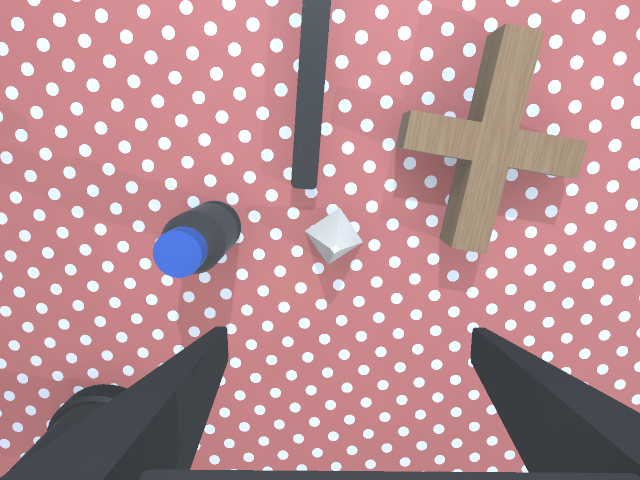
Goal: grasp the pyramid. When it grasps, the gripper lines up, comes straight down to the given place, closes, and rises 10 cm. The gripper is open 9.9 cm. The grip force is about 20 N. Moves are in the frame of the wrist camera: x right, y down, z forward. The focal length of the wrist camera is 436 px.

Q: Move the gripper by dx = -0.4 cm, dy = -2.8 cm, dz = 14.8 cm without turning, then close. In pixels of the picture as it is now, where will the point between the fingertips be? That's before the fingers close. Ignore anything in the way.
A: [330, 258]

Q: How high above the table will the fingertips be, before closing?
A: 1.6 cm

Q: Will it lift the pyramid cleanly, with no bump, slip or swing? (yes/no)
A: no

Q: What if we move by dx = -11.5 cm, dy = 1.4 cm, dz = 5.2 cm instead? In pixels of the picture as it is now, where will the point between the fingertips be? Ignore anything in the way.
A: [124, 345]

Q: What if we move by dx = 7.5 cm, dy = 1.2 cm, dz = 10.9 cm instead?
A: [452, 321]

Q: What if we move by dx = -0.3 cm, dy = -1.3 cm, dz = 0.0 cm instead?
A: [341, 312]

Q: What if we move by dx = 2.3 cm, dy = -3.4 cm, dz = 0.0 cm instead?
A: [406, 260]
